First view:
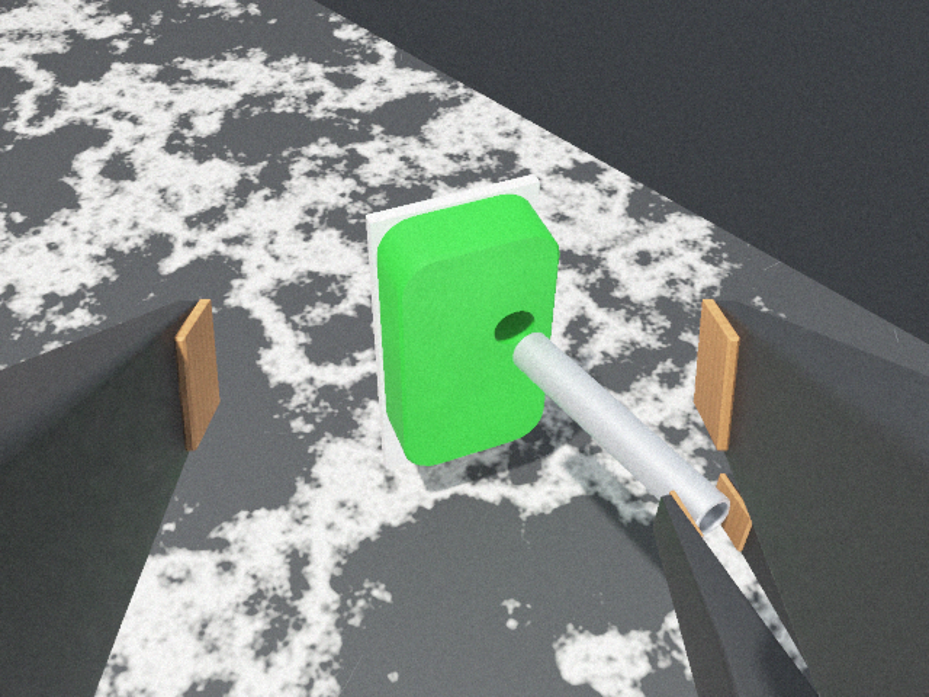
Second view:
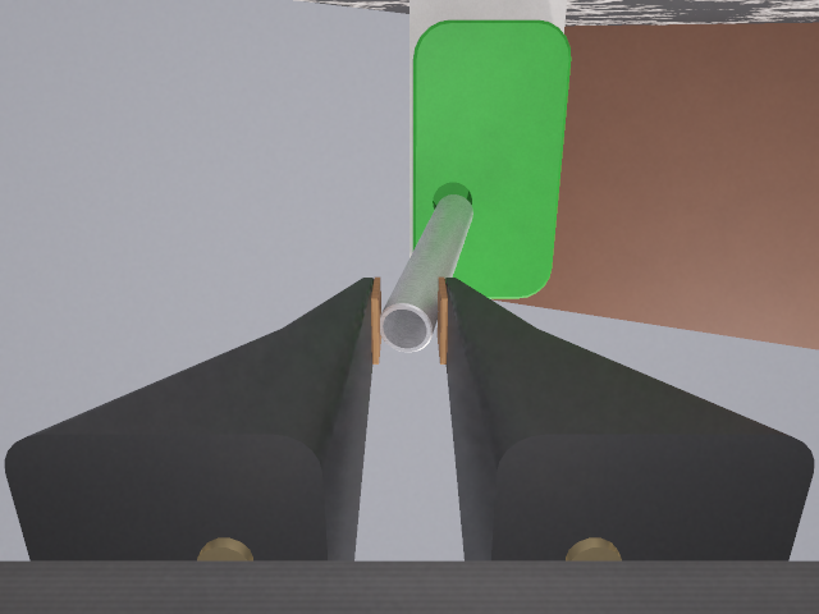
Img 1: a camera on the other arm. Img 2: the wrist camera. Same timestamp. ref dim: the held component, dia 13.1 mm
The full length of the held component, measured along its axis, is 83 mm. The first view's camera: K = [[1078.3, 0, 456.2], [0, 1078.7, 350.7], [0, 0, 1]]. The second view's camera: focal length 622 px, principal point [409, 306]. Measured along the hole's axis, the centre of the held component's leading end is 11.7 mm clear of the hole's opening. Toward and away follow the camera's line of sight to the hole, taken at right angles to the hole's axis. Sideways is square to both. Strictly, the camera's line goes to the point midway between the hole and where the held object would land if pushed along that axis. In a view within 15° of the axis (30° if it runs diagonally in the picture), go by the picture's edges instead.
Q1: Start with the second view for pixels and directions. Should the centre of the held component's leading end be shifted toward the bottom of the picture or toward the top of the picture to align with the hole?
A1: Up
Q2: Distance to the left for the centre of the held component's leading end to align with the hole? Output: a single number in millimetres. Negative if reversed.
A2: 0.0
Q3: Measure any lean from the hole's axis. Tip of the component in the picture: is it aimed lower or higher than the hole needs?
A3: higher
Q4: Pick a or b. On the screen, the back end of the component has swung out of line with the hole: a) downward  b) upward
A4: a
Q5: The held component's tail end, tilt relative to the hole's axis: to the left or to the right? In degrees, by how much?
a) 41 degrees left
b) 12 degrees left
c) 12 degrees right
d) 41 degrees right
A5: b
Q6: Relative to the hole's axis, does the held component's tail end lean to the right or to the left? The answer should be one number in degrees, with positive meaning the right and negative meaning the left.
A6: -12
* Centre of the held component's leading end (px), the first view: [529, 349]
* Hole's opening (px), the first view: [514, 327]
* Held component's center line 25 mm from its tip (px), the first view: [579, 394]
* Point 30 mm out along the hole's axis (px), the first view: [554, 393]
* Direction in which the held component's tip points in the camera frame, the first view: [-0.55, -0.54, 0.64]
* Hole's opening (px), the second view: [452, 201]
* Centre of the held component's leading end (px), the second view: [454, 212]
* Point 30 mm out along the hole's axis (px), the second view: [458, 223]
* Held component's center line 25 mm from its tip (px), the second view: [443, 238]
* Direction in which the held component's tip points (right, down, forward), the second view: [0.20, -0.46, 0.86]
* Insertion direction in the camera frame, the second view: [0.00, -0.38, 0.92]
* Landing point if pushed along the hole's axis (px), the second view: [452, 204]
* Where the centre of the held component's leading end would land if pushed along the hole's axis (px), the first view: [514, 325]
